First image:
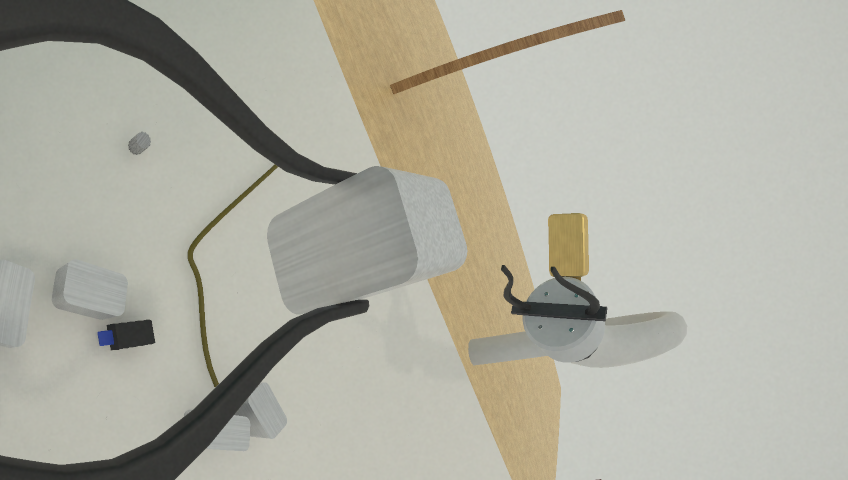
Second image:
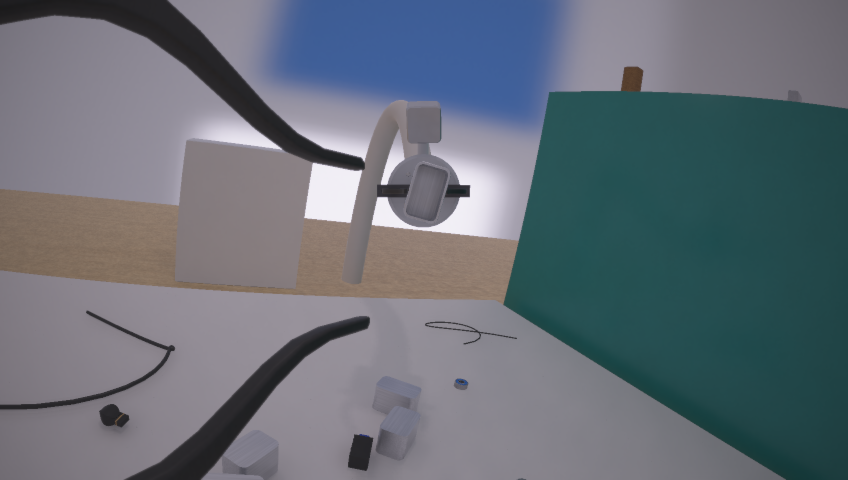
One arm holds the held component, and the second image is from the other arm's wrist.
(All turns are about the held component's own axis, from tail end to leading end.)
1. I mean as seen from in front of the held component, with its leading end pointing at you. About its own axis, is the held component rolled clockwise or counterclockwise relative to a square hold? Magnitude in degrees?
Clockwise, 16°
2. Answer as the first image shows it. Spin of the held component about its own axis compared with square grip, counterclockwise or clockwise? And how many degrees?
Counterclockwise, 16°
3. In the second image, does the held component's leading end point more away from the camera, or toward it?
Toward
